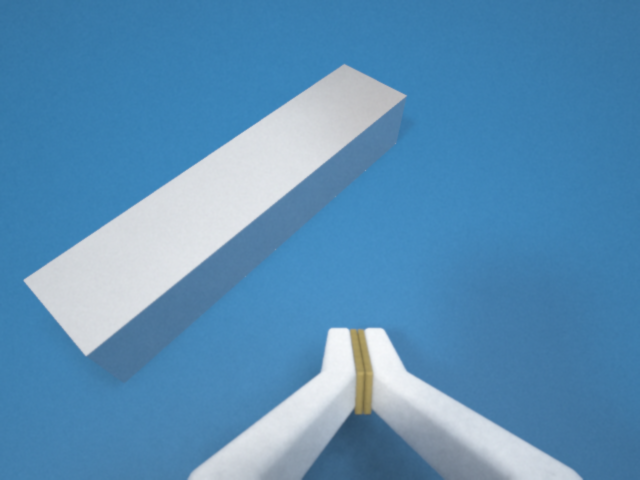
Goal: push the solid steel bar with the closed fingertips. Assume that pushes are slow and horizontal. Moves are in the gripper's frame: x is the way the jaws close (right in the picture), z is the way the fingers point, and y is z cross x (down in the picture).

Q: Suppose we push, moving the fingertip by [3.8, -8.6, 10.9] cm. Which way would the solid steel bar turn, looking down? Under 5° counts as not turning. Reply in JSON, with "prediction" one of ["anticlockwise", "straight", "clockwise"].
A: {"prediction": "straight"}

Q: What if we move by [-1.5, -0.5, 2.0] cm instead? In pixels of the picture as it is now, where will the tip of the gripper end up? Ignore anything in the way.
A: [297, 292]

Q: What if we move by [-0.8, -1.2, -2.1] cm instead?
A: [326, 349]
